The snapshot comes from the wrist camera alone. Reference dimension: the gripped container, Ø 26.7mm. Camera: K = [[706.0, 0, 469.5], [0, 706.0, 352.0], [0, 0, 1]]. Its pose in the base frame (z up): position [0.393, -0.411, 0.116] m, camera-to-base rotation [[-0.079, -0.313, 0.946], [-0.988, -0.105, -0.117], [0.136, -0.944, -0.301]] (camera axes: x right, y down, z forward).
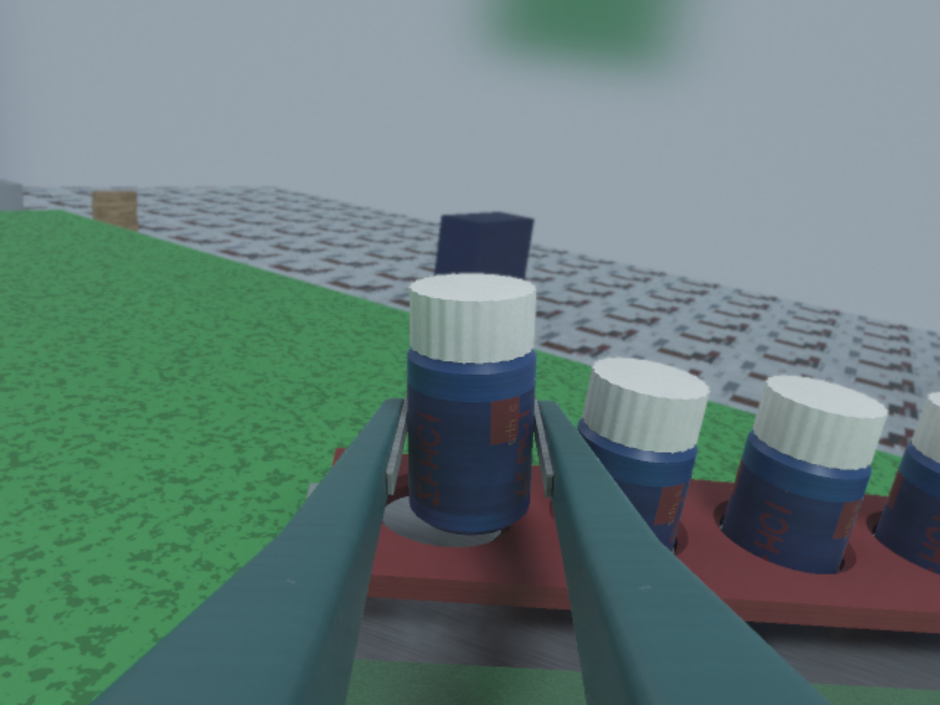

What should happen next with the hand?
Tilt the gripped container's back end 7° right, pivoting on its leading end. Move the gripped container 5.9 mm left and 3.0 mm away from the camera. Then slide it straight in.

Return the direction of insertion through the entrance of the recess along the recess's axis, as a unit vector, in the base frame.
[0.00, 0.00, -1.00]

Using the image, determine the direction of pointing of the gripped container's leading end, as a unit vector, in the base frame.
[-0.01, -0.12, -0.99]

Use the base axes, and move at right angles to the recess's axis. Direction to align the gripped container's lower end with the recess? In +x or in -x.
+x
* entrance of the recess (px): [442, 506]
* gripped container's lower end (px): [469, 507]
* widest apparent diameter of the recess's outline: 125 px
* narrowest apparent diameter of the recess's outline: 64 px
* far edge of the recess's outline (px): [448, 477]
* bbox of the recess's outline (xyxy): [380, 475, 504, 541]
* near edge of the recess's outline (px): [436, 540]
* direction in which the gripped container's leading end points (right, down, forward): [-0.01, 0.95, 0.31]
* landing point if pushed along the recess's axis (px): [467, 516]
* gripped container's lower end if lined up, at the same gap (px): [444, 496]
